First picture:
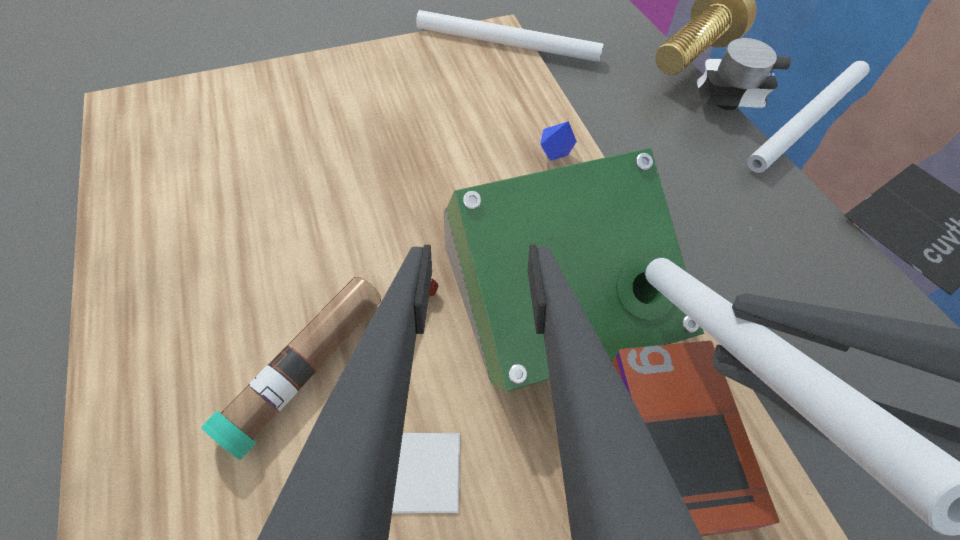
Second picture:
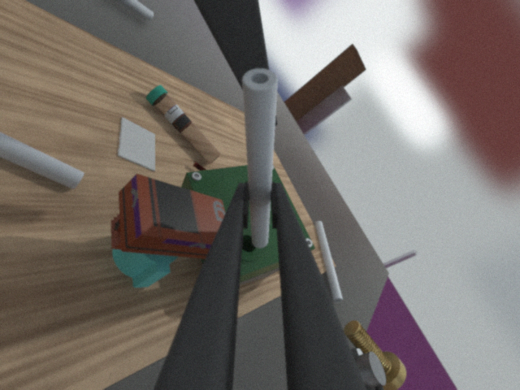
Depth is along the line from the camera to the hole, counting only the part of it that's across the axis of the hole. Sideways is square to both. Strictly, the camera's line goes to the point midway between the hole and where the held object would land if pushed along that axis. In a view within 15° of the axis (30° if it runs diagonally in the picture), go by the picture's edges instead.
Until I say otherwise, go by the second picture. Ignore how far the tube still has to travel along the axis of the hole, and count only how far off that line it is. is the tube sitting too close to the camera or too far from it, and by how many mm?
too far from the camera, 3.6 mm

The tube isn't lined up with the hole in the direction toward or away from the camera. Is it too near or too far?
Too far

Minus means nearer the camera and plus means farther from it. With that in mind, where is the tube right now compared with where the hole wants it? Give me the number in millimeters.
+3.6 mm

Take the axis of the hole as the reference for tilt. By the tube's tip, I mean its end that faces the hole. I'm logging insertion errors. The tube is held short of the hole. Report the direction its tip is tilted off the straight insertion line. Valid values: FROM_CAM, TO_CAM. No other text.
FROM_CAM

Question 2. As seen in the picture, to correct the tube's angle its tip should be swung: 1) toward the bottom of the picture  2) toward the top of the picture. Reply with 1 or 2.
2

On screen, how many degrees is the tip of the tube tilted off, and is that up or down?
18°, down

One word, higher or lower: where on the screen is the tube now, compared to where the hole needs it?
lower

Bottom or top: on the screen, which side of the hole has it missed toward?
bottom

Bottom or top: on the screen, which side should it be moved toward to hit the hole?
top
